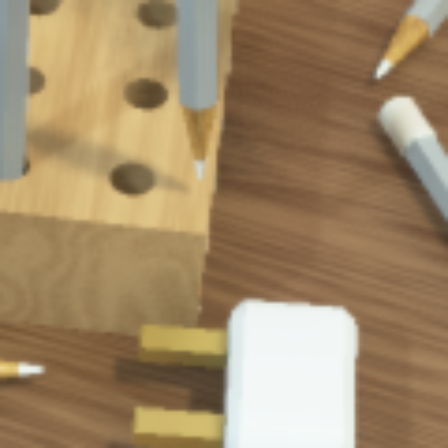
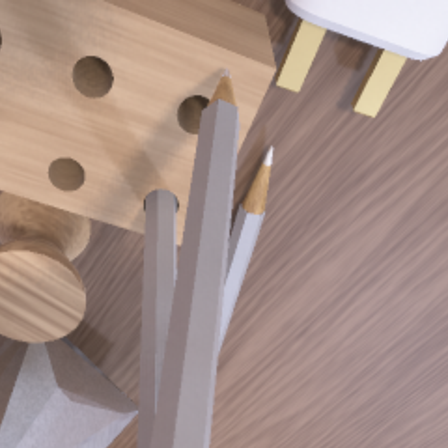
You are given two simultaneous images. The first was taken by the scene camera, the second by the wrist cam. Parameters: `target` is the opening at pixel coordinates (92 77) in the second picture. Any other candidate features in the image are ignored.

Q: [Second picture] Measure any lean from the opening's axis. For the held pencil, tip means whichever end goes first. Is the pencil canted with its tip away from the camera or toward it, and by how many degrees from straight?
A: Tip toward the camera, 4°

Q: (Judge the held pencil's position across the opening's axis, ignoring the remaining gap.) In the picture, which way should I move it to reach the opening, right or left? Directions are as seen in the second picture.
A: left

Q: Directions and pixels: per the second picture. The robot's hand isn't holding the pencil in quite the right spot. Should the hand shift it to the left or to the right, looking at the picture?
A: It should shift it to the left.

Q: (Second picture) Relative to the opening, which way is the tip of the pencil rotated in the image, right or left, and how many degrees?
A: Right, 6 degrees

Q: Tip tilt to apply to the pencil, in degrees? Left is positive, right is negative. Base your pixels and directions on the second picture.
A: +6°

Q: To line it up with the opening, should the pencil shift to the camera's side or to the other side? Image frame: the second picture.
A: the other side
